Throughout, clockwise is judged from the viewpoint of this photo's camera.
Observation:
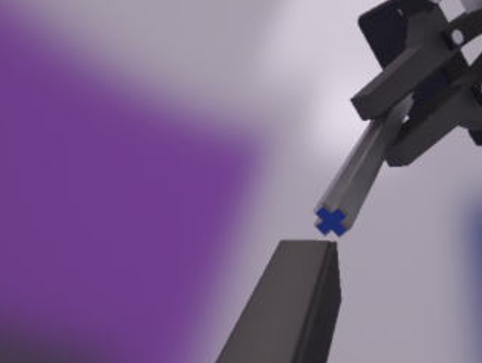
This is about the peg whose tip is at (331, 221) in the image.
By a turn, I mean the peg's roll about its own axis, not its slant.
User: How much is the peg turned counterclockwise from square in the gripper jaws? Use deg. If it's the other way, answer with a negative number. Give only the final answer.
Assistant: 15
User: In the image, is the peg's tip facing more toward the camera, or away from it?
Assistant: toward
